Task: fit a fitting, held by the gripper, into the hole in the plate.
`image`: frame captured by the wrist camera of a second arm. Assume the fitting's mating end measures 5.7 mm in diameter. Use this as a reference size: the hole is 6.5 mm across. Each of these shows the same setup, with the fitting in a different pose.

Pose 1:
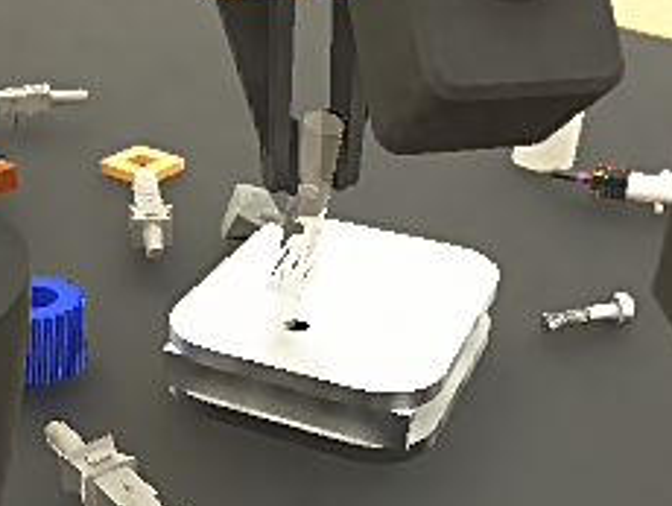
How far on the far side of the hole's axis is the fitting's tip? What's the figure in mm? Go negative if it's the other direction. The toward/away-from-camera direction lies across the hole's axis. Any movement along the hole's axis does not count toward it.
-1.4
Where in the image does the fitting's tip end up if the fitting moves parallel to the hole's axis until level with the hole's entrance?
(283, 327)

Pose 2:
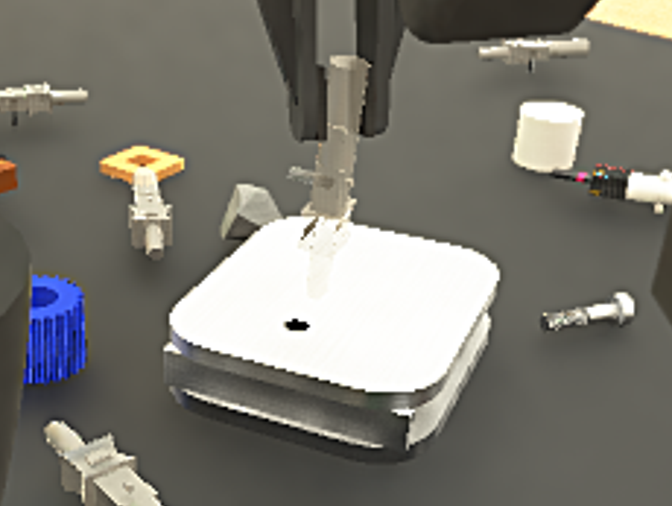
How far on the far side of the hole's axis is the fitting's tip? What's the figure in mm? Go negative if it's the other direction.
1.6
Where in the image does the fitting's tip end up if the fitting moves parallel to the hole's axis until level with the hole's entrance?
(314, 323)
